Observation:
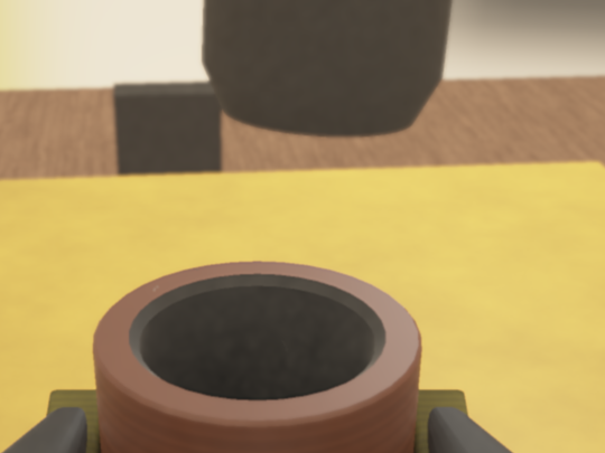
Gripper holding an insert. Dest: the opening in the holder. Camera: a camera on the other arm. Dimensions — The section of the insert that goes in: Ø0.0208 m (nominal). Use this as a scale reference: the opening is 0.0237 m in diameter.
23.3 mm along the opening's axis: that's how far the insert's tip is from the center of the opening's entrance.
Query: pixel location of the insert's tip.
(318, 113)
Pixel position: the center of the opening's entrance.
(257, 331)
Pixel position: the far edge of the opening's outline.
(260, 277)
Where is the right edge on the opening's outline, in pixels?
(375, 333)
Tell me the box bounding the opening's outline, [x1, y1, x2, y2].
[138, 278, 375, 394]
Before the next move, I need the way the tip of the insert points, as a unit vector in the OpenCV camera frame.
[-0.05, 0.89, 0.45]
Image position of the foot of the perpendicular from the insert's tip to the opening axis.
(257, 104)
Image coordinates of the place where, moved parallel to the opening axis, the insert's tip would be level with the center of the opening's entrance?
(311, 343)
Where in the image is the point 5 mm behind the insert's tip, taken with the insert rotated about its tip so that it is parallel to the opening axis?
(319, 56)
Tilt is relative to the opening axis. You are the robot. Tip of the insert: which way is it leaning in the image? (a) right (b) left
b
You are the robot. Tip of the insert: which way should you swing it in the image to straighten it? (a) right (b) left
a
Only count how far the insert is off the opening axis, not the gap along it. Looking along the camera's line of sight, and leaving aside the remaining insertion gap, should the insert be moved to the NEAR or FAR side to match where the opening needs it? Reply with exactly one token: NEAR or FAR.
FAR
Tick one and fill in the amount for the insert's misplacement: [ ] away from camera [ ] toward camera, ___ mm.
Toward camera, 2 mm
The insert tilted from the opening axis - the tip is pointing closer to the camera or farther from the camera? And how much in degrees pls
Closer, 6 degrees
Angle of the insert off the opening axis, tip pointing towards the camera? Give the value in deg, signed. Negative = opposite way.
+6
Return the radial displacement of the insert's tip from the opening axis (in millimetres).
6 mm
